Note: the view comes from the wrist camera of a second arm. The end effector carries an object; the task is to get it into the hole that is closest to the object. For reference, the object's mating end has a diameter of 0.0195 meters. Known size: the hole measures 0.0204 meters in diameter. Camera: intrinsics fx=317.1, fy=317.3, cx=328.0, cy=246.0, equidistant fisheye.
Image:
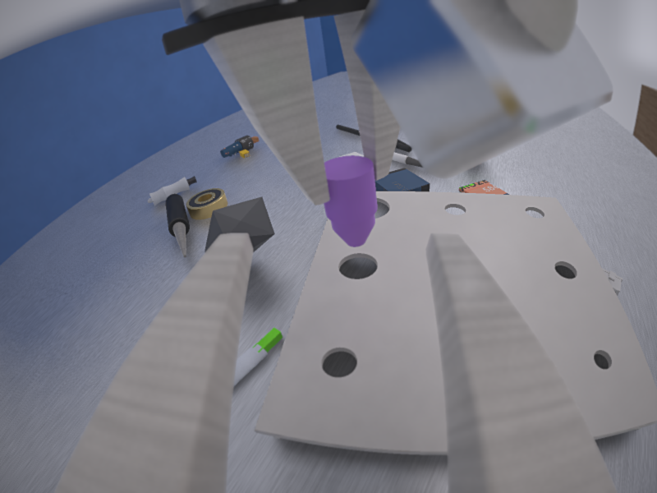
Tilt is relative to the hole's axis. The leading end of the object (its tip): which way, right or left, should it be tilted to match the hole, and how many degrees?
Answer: Left, 3°
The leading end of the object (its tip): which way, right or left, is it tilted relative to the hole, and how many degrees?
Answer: Right, 3°
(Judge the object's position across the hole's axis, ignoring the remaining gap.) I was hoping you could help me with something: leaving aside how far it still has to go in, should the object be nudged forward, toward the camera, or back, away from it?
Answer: back
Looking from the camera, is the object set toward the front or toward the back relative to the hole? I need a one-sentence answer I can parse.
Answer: It is set toward the front.
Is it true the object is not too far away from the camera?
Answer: Yes
